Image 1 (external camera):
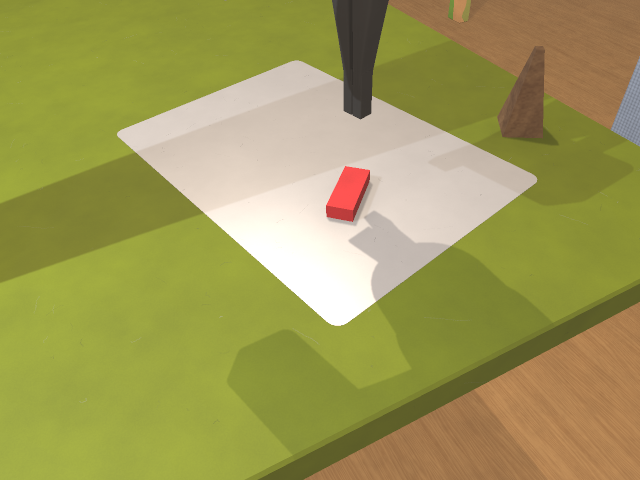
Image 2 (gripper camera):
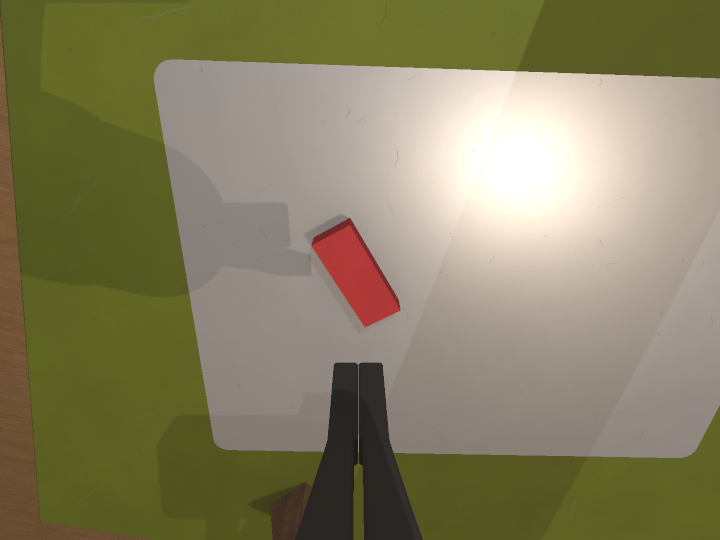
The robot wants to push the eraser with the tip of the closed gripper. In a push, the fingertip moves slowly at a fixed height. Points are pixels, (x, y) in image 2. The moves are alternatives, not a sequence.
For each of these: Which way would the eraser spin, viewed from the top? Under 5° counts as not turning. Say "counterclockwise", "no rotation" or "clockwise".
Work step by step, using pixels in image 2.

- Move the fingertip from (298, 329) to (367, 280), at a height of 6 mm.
Center of mass: (357, 274)
Looking along the push, its line passes 5 mm right of the center of mass.
Pushing on the right turns it counterclockwise.
Answer: counterclockwise

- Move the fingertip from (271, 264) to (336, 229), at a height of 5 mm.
Center of mass: (357, 274)
Looking along the push, its line passes 24 mm left of the center of mass.
Pushing on the left turns it clockwise.
Answer: clockwise

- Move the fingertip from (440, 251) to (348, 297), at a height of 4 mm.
Center of mass: (357, 274)
Looking along the push, its line passes 9 mm left of the center of mass.
Pushing on the left turns it clockwise.
Answer: clockwise

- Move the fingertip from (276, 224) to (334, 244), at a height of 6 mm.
Center of mass: (357, 274)
Looking along the push, its line passes 11 mm left of the center of mass.
Pushing on the left turns it clockwise.
Answer: clockwise

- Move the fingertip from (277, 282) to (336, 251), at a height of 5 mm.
Center of mass: (357, 274)
Looking along the push, its line passes 15 mm left of the center of mass.
Pushing on the left turns it clockwise.
Answer: clockwise

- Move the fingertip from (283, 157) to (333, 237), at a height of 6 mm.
Center of mass: (357, 274)
The line of the push goes through the center of mass.
That leaves almost no lever to turn it.
Answer: no rotation

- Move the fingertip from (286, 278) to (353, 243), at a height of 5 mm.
Center of mass: (357, 274)
Looking along the push, its line passes 14 mm left of the center of mass.
Pushing on the left turns it clockwise.
Answer: clockwise

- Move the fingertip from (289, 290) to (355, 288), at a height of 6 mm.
Center of mass: (357, 274)
Looking along the push, its line passes 7 mm right of the center of mass.
Pushing on the right turns it counterclockwise.
Answer: counterclockwise
